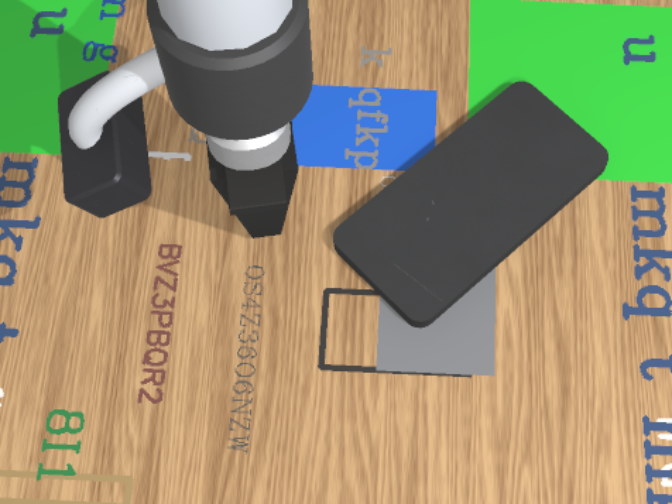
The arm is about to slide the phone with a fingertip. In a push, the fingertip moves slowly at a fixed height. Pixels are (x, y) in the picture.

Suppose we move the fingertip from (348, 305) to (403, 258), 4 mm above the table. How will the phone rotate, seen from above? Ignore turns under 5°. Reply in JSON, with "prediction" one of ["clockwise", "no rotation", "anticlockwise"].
{"prediction": "no rotation"}
